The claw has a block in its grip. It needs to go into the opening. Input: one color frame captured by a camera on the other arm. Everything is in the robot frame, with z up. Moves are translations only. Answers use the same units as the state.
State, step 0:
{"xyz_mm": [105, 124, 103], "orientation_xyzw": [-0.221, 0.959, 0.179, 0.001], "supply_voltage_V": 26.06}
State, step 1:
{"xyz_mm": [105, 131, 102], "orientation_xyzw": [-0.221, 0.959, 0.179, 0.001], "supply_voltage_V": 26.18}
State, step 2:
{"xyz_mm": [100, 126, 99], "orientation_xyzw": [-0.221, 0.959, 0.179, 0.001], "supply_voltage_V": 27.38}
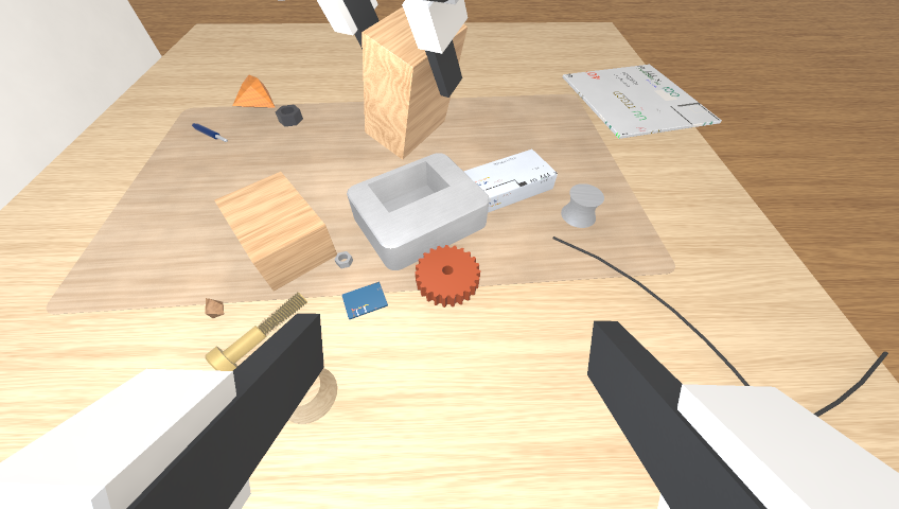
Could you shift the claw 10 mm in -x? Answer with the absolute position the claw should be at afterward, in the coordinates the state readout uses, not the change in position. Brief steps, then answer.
Now at [100, 126, 99]
Move by [-10, 0, 0]
x: 100 - 10 = 90
y: 126 + 0 = 126
z: 99 + 0 = 99
Final answer: [90, 126, 99]
